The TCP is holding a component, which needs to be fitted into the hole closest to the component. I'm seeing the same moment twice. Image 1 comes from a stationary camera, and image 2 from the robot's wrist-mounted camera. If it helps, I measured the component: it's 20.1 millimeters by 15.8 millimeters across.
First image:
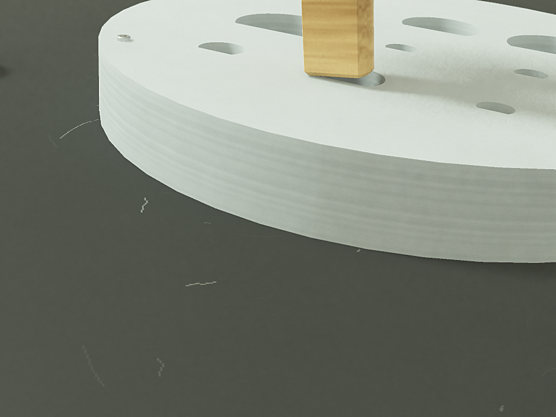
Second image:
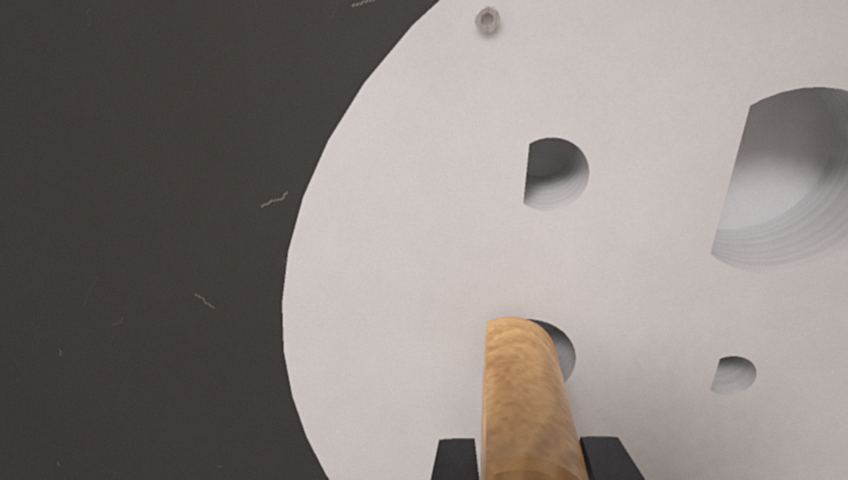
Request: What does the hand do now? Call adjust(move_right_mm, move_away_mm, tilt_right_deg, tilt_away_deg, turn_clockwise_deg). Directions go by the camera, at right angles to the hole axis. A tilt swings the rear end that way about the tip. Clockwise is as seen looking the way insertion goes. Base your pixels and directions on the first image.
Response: adjust(3.0, 3.2, 8, -3, 0)

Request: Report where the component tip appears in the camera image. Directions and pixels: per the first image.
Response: x=339, y=73

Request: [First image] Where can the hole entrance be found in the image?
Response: x=349, y=76

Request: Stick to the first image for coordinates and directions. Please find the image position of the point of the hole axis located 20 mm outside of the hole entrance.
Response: x=357, y=6

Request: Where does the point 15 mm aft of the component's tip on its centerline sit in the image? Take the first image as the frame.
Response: x=337, y=20

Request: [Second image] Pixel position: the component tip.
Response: x=509, y=355

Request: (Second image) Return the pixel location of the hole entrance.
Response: x=527, y=358

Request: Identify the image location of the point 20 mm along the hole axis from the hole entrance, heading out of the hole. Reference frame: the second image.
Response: x=533, y=424

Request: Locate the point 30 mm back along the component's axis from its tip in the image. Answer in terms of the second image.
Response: x=517, y=443

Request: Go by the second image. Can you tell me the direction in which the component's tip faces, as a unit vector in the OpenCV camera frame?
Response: [0.12, -0.28, 0.95]

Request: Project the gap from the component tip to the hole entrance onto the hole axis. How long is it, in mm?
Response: 1.4 mm

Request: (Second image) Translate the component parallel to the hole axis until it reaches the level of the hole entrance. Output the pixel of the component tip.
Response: x=509, y=351

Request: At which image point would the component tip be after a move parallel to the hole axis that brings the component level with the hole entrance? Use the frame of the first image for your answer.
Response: x=338, y=78

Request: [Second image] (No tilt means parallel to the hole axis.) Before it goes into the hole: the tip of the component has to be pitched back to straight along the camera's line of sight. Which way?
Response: Toward the lens

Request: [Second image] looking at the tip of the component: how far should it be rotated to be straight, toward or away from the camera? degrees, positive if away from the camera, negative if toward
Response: -8°
